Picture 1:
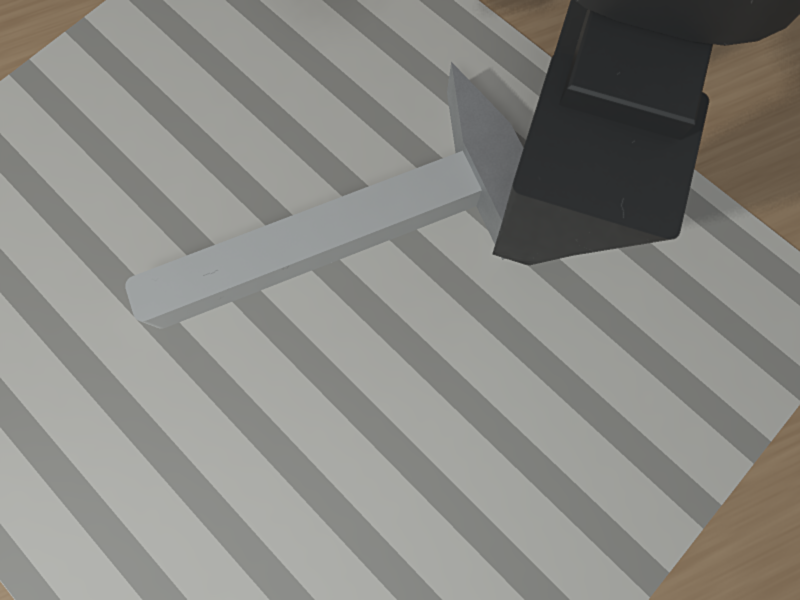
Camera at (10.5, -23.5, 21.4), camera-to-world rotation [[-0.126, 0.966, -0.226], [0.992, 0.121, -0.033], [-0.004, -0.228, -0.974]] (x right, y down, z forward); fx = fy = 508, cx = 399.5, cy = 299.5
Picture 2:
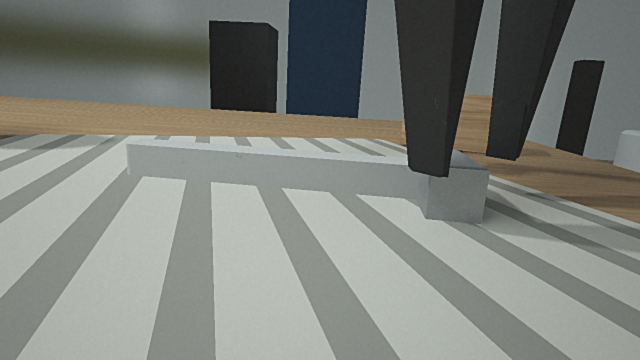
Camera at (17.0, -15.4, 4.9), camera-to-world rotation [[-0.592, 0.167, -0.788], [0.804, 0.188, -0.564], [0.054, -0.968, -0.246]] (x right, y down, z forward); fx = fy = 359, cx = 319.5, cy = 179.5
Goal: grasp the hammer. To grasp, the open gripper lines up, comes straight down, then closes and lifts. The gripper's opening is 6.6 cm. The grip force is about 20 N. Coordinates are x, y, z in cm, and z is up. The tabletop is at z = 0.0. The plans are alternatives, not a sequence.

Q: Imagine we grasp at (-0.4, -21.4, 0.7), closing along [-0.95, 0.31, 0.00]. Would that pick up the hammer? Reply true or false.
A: true

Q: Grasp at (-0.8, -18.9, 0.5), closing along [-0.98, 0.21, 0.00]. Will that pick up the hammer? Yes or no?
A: No

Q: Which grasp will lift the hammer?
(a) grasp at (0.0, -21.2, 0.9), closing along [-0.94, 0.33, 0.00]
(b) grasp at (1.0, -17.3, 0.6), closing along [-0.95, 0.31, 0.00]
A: (a)

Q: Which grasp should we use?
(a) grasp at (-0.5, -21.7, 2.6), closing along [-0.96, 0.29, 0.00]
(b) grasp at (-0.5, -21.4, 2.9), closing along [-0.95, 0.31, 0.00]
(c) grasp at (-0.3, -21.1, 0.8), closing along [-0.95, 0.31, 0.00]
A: (c)

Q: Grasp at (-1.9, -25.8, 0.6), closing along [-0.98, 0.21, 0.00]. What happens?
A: A finger hits the hammer on the way in.

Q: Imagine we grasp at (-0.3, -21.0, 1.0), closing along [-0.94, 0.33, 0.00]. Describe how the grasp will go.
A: It's held firmly, and lifts cleanly.
